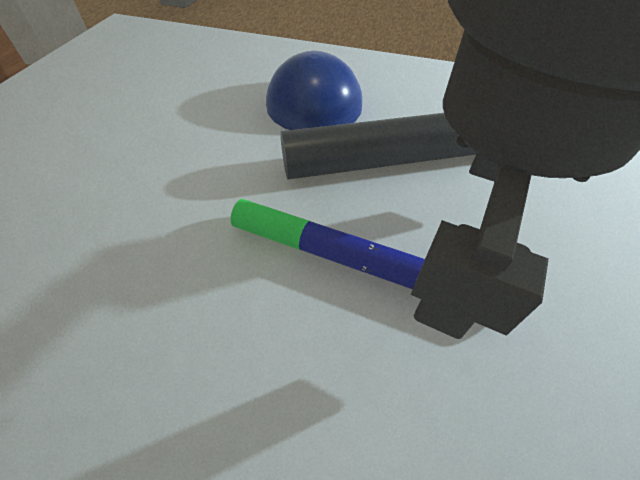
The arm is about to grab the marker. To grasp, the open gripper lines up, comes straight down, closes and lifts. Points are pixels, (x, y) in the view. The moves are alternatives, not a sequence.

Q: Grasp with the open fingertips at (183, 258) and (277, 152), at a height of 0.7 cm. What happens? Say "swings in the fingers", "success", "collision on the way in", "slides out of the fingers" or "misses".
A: collision on the way in

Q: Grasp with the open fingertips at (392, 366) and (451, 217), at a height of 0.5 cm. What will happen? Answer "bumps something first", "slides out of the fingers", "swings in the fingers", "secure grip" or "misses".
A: secure grip

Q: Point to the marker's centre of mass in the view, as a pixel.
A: (358, 253)

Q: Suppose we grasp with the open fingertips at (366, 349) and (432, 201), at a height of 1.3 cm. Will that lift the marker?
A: No.

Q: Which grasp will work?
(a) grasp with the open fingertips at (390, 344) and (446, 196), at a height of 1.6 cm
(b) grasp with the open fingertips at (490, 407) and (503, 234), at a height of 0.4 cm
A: (b)

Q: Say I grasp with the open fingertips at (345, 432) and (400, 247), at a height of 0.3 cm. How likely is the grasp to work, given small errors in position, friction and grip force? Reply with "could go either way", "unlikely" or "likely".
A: likely
